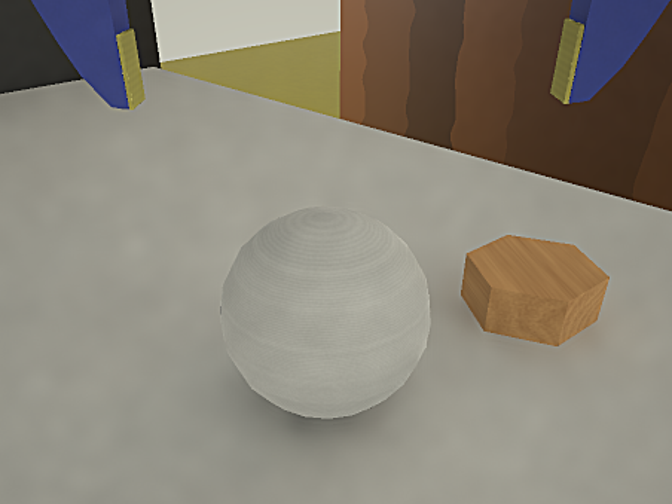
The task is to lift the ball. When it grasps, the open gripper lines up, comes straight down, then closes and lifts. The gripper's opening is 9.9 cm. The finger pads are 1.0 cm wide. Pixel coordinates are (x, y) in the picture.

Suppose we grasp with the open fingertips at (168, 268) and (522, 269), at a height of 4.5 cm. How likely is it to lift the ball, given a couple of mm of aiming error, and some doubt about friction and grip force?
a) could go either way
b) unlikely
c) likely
a
